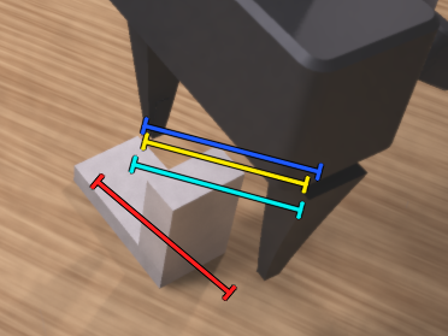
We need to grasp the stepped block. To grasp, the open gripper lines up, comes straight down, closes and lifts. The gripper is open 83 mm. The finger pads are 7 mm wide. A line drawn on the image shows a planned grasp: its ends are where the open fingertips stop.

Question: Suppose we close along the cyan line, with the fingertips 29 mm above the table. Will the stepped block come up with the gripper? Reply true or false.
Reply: false
